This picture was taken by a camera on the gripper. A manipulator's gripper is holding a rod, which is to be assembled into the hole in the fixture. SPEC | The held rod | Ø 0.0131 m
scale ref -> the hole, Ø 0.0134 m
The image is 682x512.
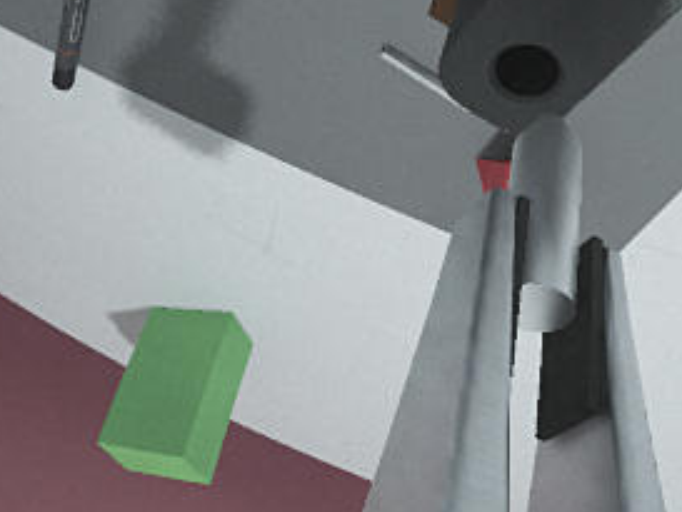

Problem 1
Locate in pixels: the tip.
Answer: (550, 124)

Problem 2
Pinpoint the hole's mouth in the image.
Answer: (526, 74)

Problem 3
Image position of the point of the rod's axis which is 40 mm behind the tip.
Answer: (535, 286)

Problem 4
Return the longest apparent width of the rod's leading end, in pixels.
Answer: 27 px

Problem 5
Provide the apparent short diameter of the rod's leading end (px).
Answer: 21 px

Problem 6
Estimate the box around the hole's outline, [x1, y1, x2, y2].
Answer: [494, 47, 559, 100]

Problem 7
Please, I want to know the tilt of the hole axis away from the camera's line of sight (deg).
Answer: 37 degrees

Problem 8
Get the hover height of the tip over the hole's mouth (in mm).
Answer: 10.3 mm

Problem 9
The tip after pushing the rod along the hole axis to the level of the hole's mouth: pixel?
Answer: (553, 91)

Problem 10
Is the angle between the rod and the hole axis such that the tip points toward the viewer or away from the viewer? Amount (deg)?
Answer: 0 degrees

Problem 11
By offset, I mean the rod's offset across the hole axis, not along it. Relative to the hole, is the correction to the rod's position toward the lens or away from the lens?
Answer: Toward the lens

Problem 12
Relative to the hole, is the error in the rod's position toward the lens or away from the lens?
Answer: Away from the lens
